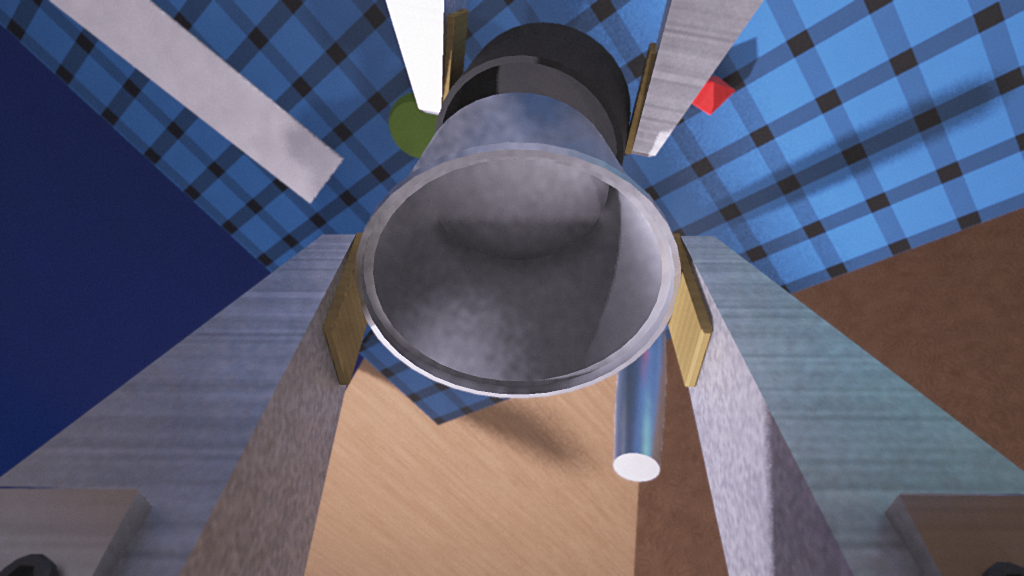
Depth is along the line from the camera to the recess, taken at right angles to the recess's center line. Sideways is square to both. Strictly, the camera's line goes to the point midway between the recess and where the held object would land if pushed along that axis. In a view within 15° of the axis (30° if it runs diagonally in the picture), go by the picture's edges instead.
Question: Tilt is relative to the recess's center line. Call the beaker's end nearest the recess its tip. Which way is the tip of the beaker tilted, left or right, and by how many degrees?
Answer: Left, 12 degrees

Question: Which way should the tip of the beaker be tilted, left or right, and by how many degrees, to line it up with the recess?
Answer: Right, 12 degrees

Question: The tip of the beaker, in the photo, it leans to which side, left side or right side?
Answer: left

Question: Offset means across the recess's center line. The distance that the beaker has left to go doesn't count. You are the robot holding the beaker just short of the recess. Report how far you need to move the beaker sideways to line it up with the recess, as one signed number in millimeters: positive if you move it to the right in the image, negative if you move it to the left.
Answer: -1 mm

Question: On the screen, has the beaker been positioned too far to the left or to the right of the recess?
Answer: It has been positioned too far to the right.

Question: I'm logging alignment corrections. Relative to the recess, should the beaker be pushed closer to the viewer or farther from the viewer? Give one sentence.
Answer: It should be pushed farther from the viewer.

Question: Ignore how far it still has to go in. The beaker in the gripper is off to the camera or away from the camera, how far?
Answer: To the camera, 3 mm.
